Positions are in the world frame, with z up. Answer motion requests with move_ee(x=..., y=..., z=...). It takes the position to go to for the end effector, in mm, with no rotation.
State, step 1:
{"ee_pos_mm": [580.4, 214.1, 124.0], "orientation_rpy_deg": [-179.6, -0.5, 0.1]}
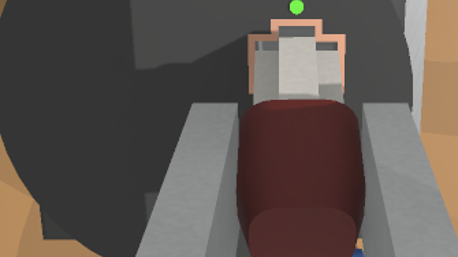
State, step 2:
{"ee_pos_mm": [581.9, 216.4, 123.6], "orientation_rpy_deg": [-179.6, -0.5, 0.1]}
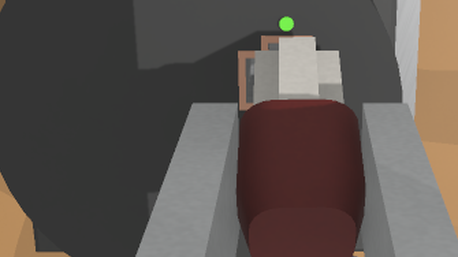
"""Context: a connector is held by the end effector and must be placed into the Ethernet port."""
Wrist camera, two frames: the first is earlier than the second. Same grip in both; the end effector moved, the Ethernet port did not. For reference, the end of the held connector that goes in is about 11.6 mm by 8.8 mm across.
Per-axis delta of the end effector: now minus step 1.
[1.5, 2.3, -0.4]
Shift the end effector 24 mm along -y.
move_ee(x=581.9, y=192.4, z=123.6)
